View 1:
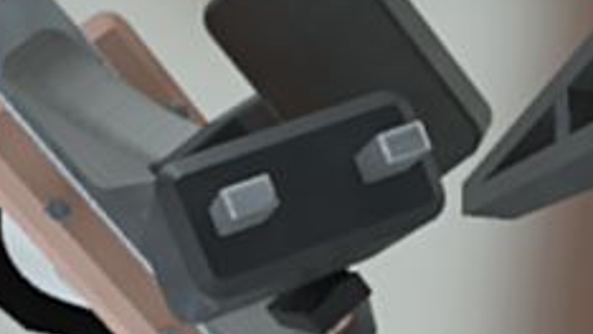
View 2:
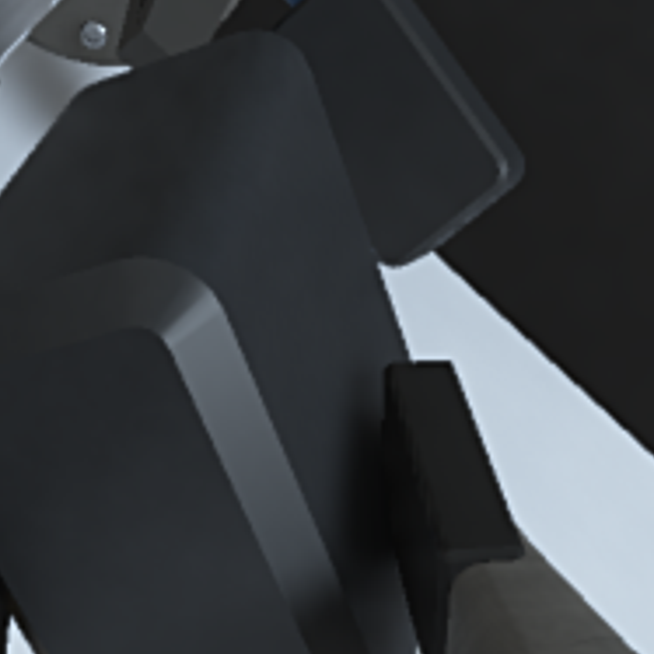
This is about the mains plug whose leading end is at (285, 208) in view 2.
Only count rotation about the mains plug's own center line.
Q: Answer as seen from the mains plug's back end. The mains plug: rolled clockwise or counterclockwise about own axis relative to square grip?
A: counterclockwise

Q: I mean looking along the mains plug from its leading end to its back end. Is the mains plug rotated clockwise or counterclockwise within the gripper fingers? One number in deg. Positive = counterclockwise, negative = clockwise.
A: -19

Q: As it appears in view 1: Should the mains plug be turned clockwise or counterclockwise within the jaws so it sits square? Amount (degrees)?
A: 19° counterclockwise
